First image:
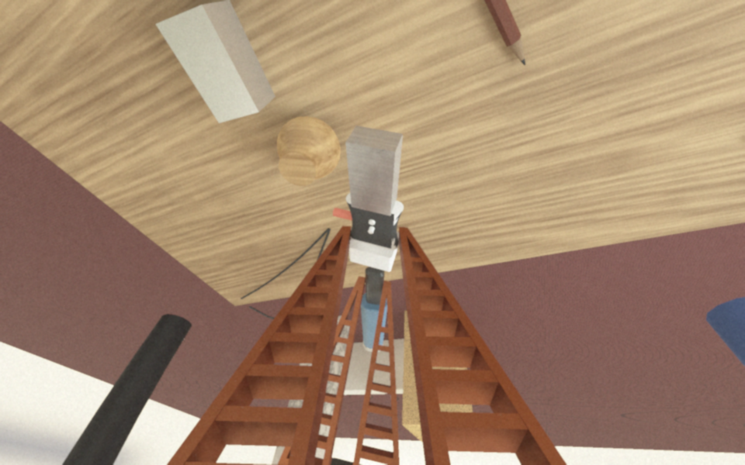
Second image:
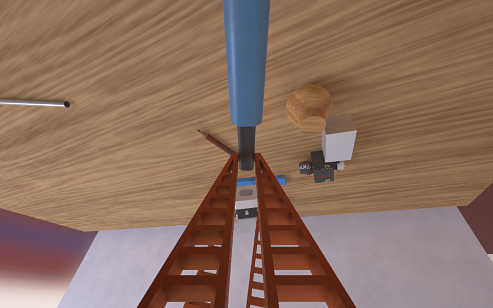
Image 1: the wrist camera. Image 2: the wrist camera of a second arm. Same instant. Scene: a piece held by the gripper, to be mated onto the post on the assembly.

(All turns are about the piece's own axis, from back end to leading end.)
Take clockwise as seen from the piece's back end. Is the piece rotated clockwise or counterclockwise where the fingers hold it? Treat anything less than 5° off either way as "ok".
Clockwise

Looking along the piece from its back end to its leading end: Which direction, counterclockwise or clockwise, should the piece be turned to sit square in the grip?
Counterclockwise
